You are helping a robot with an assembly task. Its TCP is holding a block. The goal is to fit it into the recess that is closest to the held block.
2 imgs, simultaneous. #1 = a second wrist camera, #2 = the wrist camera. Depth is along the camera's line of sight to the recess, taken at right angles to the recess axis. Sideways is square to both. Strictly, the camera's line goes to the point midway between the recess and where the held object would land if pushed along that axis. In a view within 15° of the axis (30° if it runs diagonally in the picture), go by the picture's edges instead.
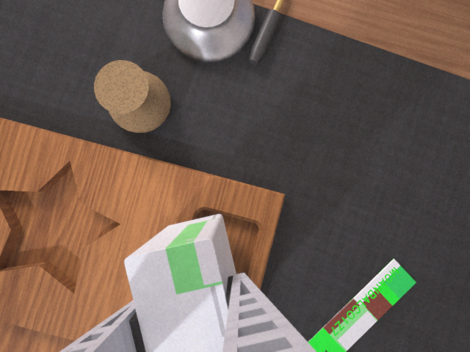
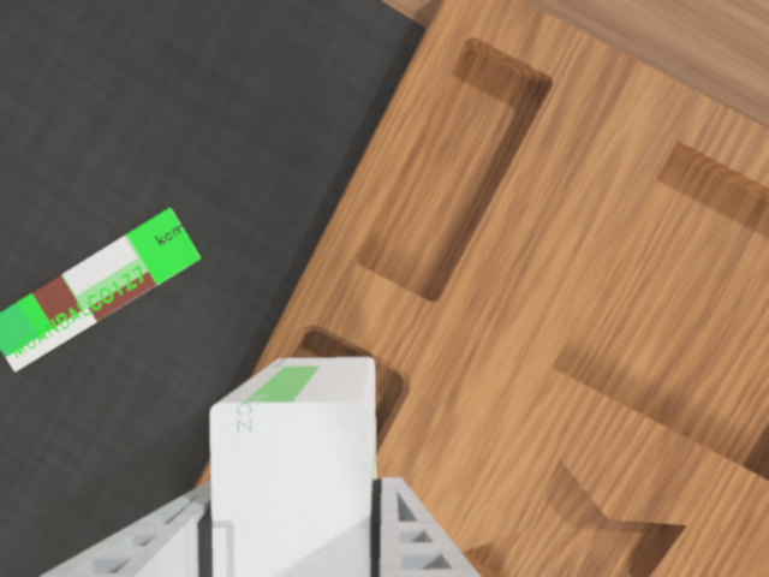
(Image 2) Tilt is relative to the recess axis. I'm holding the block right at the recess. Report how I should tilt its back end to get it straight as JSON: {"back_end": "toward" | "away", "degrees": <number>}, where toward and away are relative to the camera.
{"back_end": "away", "degrees": 3}
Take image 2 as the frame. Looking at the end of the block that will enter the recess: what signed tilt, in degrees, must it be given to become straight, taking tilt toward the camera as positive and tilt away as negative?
3°
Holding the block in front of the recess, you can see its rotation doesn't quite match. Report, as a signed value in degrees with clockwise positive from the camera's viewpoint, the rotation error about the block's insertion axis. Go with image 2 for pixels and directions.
-28 degrees
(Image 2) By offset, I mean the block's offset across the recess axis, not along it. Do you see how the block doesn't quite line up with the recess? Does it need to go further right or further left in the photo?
It needs to go further left.
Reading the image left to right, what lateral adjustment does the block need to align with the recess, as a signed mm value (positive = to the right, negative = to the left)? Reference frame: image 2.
-4.9 mm
